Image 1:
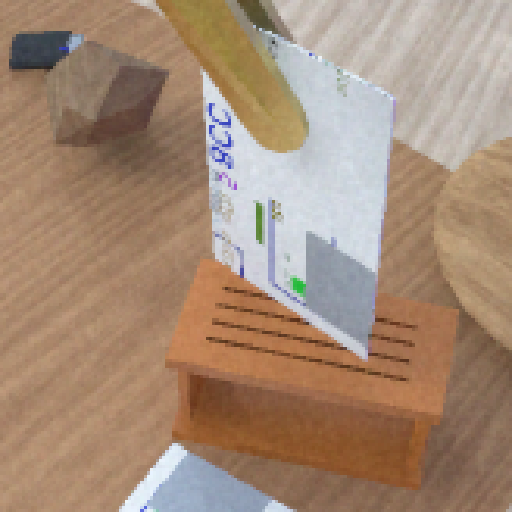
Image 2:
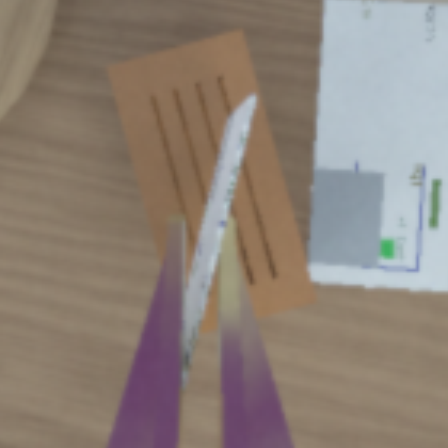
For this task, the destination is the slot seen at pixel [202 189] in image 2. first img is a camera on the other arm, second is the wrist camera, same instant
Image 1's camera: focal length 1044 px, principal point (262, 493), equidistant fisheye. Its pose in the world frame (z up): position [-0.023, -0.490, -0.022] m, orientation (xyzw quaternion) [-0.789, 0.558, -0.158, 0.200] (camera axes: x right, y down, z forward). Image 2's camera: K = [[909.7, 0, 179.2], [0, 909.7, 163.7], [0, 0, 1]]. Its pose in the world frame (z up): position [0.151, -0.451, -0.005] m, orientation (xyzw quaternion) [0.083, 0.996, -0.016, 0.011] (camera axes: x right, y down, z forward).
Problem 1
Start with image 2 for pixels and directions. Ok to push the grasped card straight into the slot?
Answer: No. Tilt the grasped card's back end 2 deg up in the image, pivoting on its lower end. Twist it 29 deg counterclockwise, as seen from its back end. Move the grasped card 0.8 mm left and 7.8 mm up in the image. Then guide it straight in.

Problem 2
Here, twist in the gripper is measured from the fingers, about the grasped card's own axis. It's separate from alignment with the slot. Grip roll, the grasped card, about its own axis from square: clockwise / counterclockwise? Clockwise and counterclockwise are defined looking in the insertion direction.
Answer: Clockwise

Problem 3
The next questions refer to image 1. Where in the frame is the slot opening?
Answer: (315, 324)

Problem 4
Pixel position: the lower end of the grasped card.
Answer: (288, 307)

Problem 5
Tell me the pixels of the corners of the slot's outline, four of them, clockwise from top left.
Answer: (221, 303), (411, 342), (410, 345), (220, 307)

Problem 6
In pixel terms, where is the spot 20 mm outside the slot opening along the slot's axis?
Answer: (320, 275)

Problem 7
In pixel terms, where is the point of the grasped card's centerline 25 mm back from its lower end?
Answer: (289, 242)

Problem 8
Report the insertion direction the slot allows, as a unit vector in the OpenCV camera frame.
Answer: [-0.03, 0.49, 0.87]

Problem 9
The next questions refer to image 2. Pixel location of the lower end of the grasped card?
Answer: (205, 219)

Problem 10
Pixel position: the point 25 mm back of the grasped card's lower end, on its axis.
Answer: (207, 227)

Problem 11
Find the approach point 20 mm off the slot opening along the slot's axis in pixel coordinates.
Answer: (202, 189)

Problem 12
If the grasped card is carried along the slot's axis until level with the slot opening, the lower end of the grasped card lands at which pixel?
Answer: (205, 219)

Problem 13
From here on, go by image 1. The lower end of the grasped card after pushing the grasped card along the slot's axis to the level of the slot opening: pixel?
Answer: (288, 314)
